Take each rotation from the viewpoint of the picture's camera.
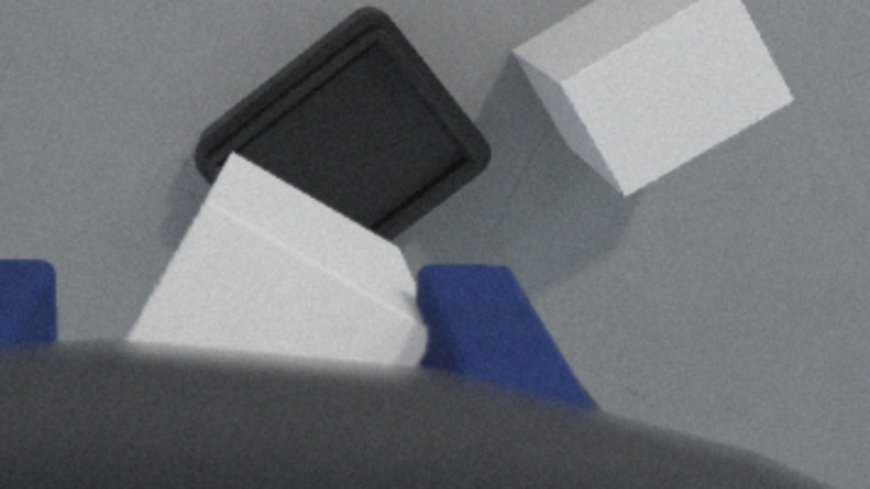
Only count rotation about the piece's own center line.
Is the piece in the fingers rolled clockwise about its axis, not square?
yes
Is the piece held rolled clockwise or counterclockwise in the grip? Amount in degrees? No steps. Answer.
29° clockwise
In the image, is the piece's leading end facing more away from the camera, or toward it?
away
